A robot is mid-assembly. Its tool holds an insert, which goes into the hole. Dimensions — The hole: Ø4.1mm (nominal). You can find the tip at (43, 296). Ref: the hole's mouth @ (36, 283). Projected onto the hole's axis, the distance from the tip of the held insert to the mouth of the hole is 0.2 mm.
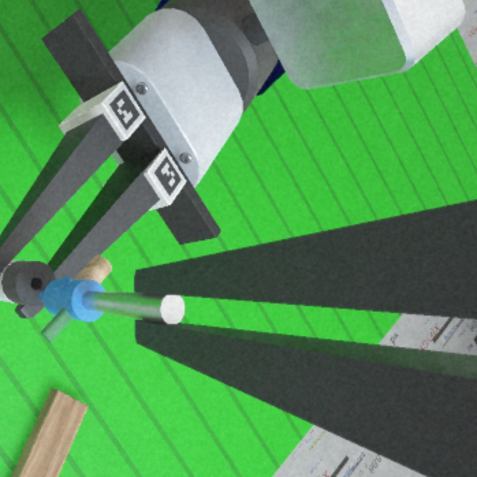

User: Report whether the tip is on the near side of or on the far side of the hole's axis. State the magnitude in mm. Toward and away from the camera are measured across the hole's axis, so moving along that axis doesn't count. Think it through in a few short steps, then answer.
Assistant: Tip at (43, 296), hole at (36, 283)
Gap along the axis ≈ 0.2 mm
Pushed straight in, it lands at (43, 296)
Its miss has a component of 8.5 px to the far side
Scale that way ≈ 2.86 px/mm
Offset = 8.5 / 2.86 = 3.0 mm
=> far side, 3.0 mm
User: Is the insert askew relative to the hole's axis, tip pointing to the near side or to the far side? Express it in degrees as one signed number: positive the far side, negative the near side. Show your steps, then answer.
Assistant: If it were straight, the insert would be seen about 29° from end-on
It's seen about 29° from end-on
Its tail end leans 29 - 29 = 0°
=> 0
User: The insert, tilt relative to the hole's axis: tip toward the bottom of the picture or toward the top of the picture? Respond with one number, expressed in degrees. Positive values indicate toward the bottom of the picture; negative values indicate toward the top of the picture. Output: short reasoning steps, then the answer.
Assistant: Tip at (43, 296)
50 mm back along its center line: (152, 306)
If it were straight, that would be at (152, 310)
The difference has a component of 4.1 px toward the top of the picture
At about 4.51 px/mm, that's 4.1 / 4.51 = 0.9 mm
Its tail end leans asin(0.9 / 50) = 1° that way, so its tip points toward the bottom of the picture
=> 1
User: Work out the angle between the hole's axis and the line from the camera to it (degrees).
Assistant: 28°
